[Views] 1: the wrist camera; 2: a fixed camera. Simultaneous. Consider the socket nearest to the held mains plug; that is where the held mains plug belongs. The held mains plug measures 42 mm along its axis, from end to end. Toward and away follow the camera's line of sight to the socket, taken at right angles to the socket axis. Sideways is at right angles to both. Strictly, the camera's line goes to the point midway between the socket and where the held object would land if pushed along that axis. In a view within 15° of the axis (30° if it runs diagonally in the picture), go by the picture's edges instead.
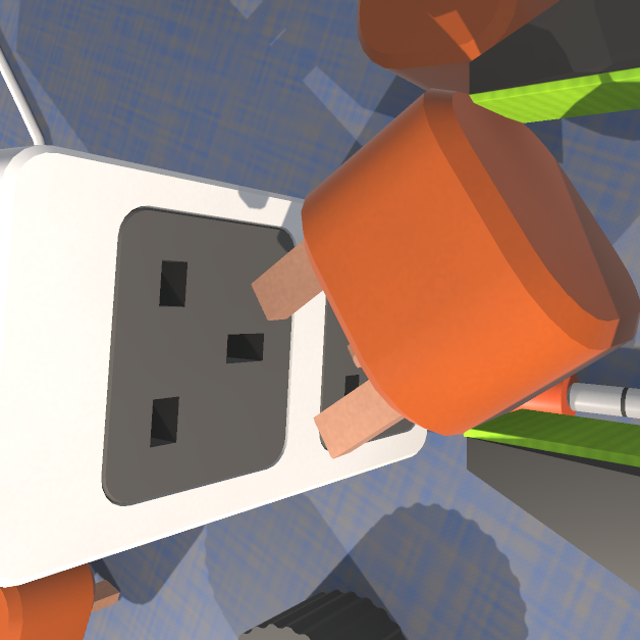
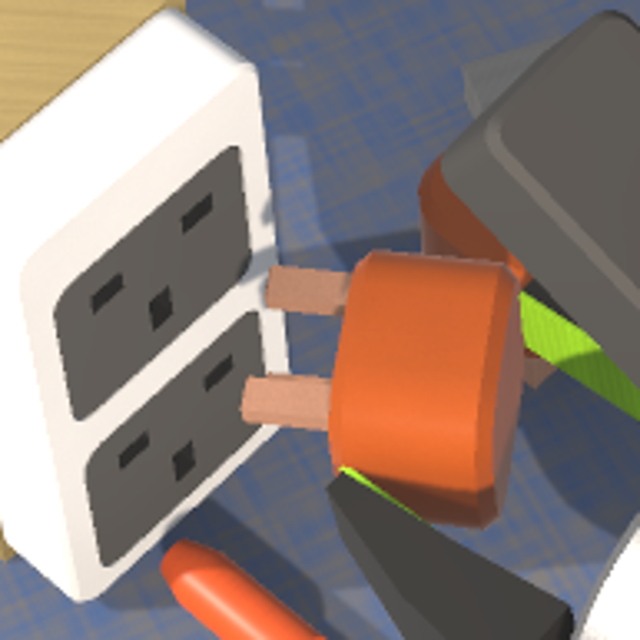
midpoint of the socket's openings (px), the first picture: [214, 349]
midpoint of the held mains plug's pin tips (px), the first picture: [337, 360]
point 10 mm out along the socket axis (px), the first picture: [257, 354]
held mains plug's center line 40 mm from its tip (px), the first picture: [538, 216]
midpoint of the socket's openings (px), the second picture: [157, 284]
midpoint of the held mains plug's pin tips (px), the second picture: [261, 371]
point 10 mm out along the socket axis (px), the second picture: [198, 316]
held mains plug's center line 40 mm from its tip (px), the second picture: [494, 396]
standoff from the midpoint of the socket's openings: 25.2 mm
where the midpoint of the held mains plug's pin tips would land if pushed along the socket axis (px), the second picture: [158, 289]
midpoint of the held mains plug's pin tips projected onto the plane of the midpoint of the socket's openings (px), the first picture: [221, 349]
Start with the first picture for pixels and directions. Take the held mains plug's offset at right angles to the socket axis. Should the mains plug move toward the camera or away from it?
toward
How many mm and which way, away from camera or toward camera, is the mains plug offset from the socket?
1.7 mm away from the camera.
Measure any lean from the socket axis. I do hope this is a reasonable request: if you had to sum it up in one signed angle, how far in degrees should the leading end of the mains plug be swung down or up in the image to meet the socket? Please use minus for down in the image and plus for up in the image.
+33.0°
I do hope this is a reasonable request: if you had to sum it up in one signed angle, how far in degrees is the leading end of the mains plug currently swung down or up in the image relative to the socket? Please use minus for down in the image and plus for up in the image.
-33.0°
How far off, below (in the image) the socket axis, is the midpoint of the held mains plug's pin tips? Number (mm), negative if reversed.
-0.2
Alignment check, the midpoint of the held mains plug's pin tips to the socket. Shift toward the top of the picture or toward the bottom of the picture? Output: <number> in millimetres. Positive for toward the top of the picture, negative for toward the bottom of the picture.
-0.2
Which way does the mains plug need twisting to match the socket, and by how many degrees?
Clockwise, 3.3°
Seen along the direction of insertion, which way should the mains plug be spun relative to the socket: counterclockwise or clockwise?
It should be spun clockwise.
